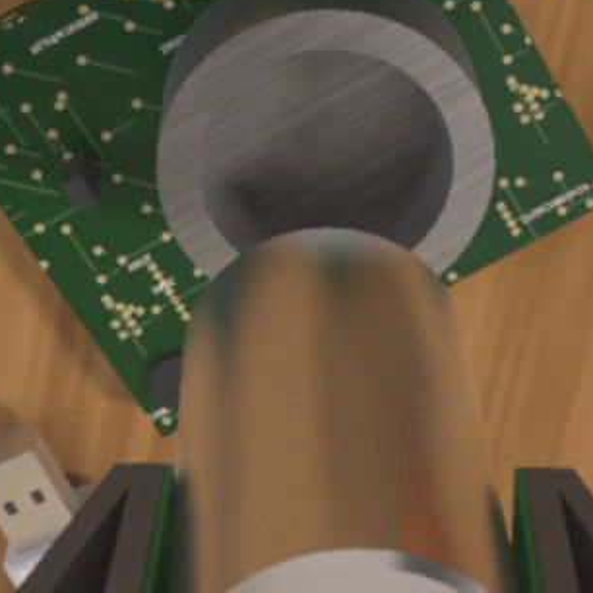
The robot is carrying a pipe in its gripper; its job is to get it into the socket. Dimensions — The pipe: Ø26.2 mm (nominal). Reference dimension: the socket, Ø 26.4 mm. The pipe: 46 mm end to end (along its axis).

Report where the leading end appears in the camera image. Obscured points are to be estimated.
(324, 355)
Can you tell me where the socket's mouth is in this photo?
(326, 168)
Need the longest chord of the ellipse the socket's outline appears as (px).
256 px
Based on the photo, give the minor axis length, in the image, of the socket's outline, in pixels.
231 px
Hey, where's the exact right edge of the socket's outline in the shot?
(453, 156)
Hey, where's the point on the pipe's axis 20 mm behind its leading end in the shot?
(334, 487)
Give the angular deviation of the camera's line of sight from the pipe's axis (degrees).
31.8°
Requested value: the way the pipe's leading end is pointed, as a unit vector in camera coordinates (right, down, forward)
[-0.07, -0.29, 0.95]
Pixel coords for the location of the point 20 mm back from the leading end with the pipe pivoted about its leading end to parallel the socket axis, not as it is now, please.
(334, 487)
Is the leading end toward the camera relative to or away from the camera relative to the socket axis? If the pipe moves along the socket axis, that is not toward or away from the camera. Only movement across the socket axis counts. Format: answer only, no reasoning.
away
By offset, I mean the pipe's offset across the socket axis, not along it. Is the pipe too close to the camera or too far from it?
Too far
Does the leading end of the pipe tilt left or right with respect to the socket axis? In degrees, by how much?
0.0°
